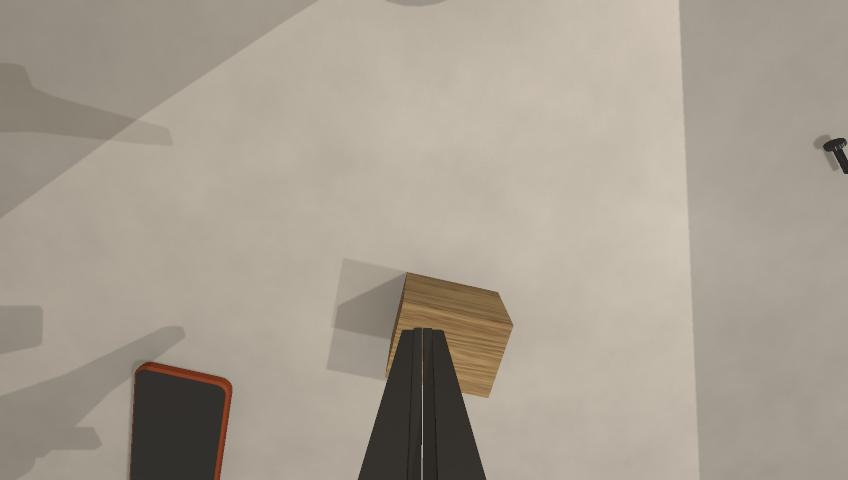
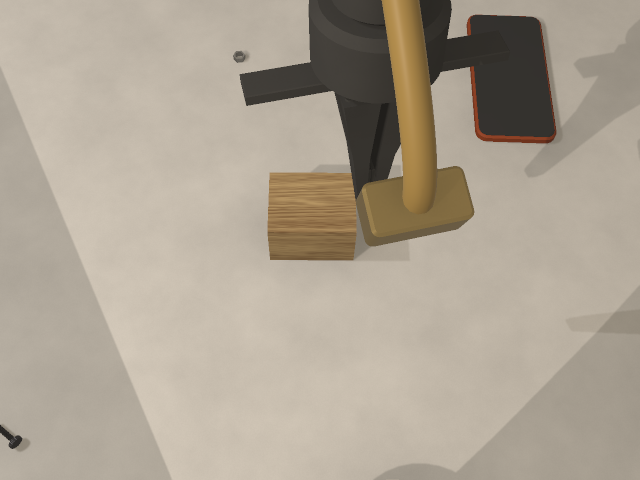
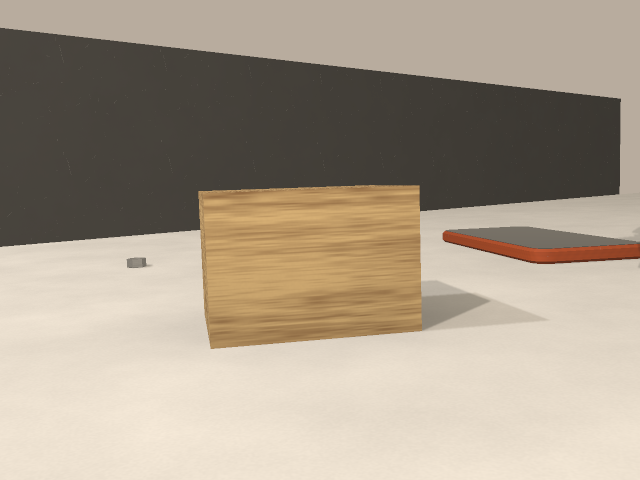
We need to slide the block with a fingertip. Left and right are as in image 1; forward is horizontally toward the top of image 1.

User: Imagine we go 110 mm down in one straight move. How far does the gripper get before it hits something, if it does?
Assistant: All the way
